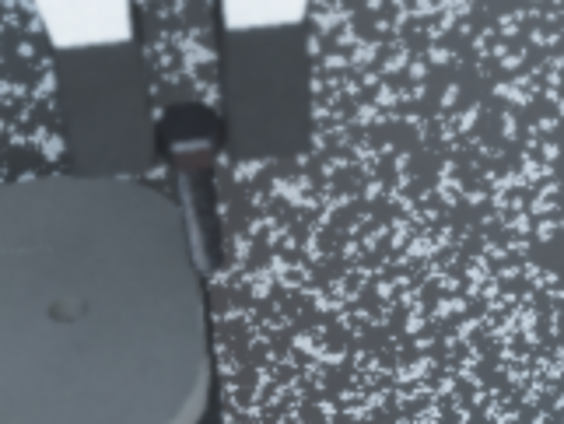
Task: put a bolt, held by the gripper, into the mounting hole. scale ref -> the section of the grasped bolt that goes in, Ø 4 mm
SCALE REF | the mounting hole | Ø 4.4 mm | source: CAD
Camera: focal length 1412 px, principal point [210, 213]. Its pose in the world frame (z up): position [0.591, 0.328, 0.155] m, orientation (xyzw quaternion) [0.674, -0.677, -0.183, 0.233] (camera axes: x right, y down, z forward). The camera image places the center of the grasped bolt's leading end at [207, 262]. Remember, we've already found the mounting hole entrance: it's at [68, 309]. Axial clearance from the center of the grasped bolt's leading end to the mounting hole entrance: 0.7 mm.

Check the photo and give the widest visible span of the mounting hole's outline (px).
41 px

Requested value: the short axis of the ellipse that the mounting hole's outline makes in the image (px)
25 px

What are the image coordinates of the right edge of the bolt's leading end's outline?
[224, 258]

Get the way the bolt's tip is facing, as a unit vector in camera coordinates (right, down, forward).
[0.08, 0.62, 0.78]

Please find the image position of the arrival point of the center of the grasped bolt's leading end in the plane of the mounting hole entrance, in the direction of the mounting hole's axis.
[207, 266]

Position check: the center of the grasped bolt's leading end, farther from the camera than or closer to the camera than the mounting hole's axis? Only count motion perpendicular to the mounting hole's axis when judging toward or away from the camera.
farther

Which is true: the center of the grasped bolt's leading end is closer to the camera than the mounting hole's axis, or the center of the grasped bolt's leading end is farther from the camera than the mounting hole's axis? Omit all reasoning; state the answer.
farther

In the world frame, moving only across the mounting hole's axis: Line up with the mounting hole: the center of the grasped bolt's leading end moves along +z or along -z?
+z

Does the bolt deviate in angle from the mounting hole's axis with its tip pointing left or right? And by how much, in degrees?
right, 1 degree

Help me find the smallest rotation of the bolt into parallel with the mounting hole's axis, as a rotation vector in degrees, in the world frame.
[-2, 16, 0]

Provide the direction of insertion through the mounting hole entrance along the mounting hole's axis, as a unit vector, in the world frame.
[-0.99, -0.11, 0.00]

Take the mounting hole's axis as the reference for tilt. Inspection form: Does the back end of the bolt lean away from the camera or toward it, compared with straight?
The back end leans 16° toward the camera.

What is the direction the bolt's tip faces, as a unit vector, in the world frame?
[-0.95, -0.12, -0.28]

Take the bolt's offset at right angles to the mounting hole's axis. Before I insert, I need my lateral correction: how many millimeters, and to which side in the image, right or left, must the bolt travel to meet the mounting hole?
16 mm, left

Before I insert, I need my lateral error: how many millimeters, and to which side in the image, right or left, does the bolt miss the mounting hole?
16 mm, right
